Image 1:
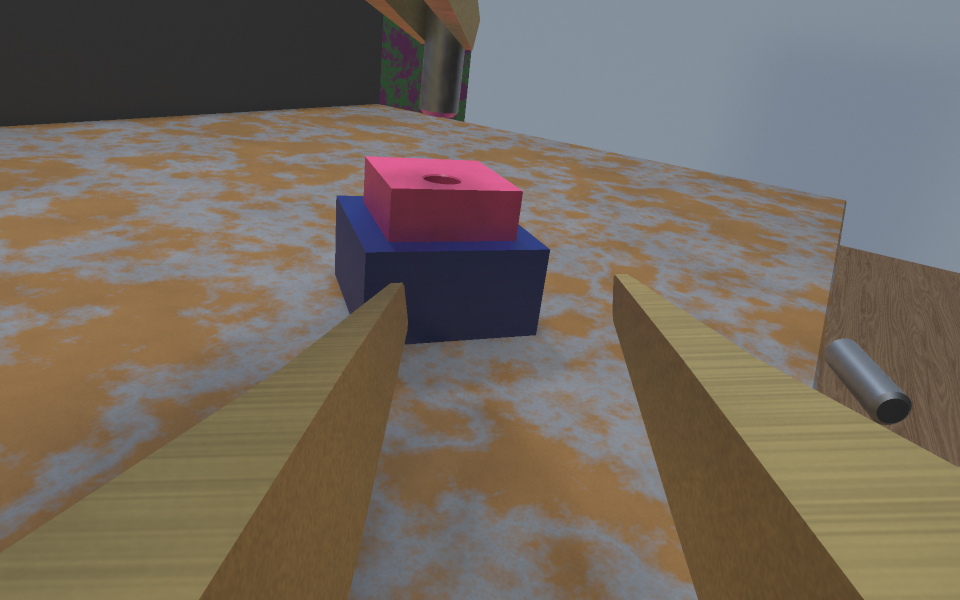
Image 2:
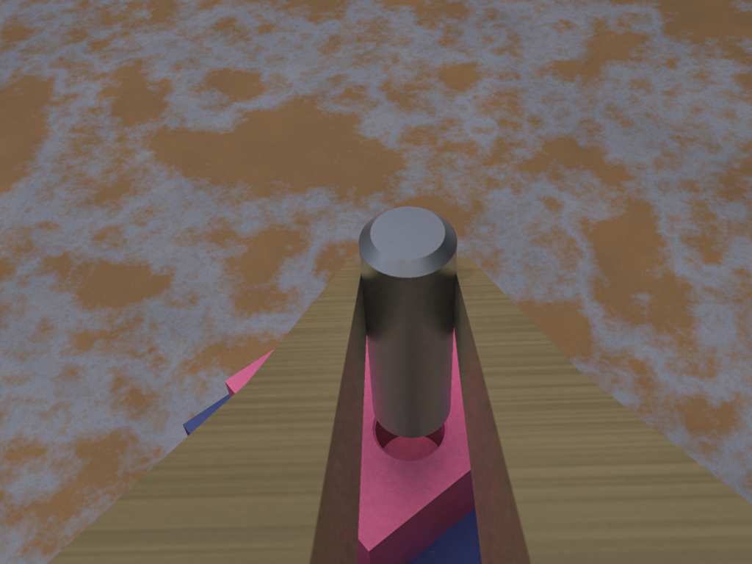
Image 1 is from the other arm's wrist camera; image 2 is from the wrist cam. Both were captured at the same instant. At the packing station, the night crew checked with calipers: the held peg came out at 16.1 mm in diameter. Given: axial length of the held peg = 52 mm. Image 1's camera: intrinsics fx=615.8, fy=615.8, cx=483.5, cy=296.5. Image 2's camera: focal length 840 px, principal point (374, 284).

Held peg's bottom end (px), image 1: (438, 115)
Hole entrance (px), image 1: (442, 179)
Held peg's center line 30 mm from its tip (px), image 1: (445, 37)
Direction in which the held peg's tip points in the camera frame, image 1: [-0.13, 0.91, 0.39]
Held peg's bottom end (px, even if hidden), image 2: (411, 409)
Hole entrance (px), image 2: (410, 427)
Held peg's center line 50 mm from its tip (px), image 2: (407, 241)
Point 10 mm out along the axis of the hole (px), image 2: (409, 405)
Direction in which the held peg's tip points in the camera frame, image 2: [0.05, 0.66, 0.75]
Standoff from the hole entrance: 29.3 mm
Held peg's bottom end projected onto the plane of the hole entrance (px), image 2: (414, 476)
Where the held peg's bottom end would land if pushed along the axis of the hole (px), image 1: (432, 184)

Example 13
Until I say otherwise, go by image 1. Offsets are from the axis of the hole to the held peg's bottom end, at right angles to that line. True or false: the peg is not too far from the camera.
True

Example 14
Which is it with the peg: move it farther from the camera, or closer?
Move it farther from the camera, 12.5 mm.

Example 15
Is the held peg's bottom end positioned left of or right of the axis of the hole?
Left

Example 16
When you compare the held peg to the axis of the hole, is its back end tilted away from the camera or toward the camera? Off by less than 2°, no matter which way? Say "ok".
ok
